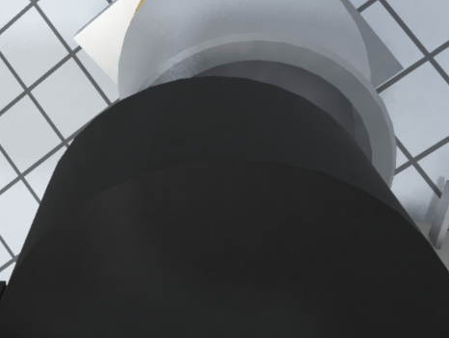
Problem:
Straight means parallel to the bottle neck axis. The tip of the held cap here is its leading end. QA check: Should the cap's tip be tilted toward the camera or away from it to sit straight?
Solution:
The tip should be tilted 3.3° toward the camera.

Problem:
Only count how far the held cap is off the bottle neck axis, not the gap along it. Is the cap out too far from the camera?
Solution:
Yes

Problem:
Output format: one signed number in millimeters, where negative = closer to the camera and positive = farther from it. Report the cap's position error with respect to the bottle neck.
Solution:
3.5

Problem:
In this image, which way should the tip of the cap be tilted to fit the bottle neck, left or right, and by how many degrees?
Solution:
Right, 4.3 degrees

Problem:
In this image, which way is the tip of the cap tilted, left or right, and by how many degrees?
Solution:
Left, 4.3 degrees

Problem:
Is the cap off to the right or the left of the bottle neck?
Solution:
It's off to the left.
